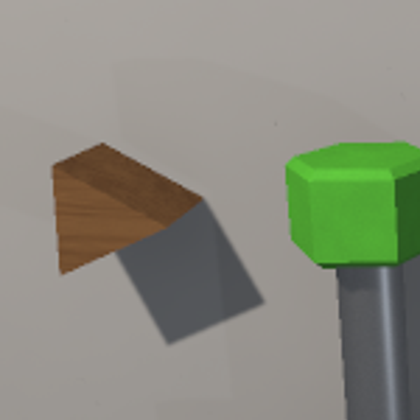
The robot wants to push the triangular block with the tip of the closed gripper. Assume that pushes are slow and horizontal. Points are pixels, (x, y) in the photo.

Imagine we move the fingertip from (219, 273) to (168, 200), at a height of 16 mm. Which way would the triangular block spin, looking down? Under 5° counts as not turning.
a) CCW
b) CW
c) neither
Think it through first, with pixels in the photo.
In the photo, it goes mostly up.
The center of mass is at (117, 208).
The push's line passes right of the center of mass.
Pushing up, right of the center of mass, turns it counterclockwise.
Answer: a
